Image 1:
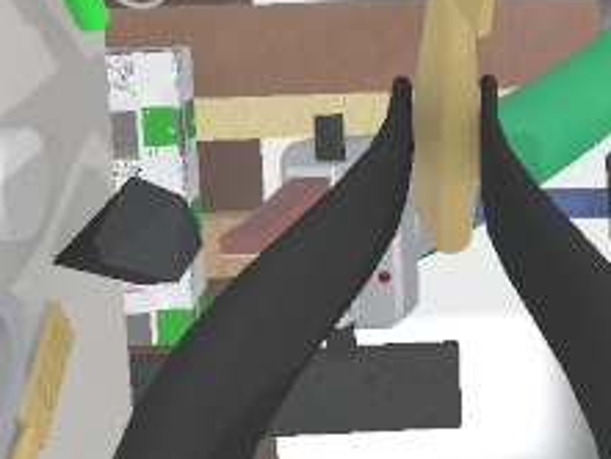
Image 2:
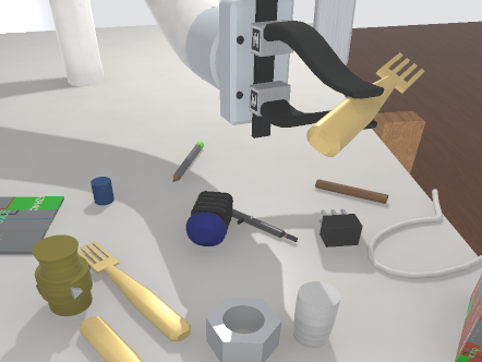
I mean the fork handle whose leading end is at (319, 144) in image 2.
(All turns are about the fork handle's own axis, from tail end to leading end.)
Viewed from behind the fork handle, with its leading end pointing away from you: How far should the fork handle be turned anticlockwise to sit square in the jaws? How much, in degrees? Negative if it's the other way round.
-29
